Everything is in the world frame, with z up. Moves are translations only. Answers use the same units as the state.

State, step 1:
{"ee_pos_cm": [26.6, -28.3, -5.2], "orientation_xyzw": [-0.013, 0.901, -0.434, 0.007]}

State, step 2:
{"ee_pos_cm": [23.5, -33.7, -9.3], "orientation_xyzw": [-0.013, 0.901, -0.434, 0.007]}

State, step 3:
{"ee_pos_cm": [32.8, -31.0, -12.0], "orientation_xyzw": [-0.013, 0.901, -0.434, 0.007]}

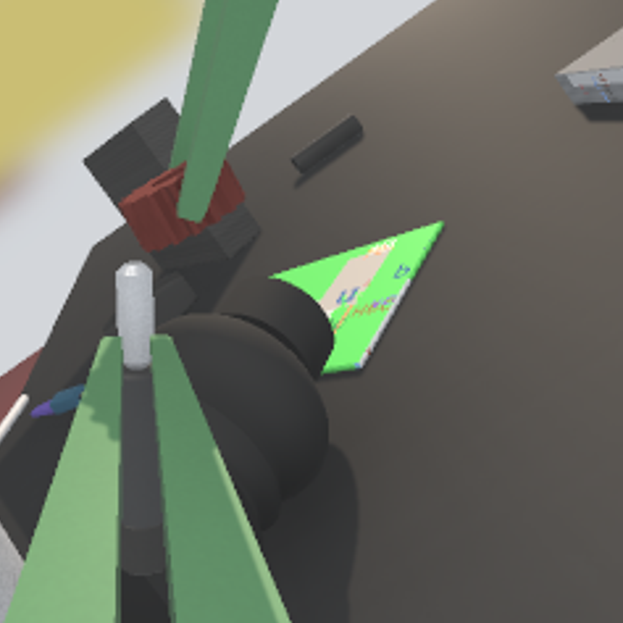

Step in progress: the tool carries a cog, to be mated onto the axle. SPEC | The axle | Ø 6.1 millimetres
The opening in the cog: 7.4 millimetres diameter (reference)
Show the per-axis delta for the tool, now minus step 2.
[9.3, 2.7, -2.7]
